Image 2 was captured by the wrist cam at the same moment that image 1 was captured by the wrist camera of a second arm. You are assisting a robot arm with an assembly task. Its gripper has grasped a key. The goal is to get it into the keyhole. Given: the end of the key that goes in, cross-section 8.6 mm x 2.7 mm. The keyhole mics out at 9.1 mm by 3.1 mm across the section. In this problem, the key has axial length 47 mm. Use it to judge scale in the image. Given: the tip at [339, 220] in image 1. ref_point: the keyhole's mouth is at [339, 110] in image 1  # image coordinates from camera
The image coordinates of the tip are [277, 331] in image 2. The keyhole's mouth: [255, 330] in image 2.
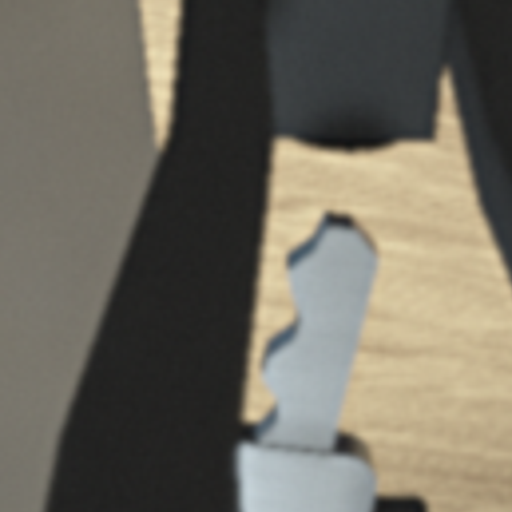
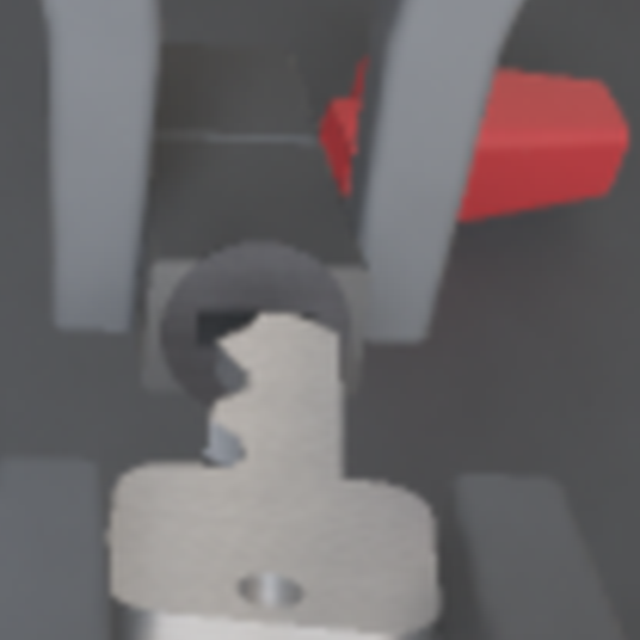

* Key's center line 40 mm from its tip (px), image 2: [267, 594]
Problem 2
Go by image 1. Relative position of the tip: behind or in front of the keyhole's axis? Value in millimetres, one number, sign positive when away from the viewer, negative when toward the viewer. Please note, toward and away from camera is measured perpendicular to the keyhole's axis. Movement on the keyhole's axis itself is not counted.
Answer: -4.1
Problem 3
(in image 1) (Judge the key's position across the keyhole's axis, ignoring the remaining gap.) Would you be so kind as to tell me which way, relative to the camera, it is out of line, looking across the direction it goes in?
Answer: Toward the camera
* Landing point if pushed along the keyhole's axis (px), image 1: [347, 134]
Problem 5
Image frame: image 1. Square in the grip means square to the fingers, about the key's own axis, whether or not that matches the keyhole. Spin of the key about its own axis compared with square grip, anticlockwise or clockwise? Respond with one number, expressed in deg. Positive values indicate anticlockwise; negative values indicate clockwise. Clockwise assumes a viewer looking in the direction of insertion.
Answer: 0
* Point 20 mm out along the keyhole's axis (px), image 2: [283, 444]
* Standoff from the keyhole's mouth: 9.7 mm
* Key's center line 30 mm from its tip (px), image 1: [283, 457]
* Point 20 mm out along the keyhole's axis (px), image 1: [324, 279]
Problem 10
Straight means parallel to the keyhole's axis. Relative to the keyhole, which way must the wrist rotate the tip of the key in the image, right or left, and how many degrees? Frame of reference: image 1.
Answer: Left, 7 degrees
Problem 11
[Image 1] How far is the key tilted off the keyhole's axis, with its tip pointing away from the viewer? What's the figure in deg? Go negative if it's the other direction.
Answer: 1
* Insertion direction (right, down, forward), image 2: [0.04, -0.44, 0.90]
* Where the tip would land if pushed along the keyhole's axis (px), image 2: [263, 280]
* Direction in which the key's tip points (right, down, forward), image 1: [0.13, -0.89, -0.44]
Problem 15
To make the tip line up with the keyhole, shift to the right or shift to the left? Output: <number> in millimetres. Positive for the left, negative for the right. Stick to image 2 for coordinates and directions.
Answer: 1.6
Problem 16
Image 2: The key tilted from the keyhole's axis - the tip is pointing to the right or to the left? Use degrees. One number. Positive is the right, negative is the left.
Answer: 7
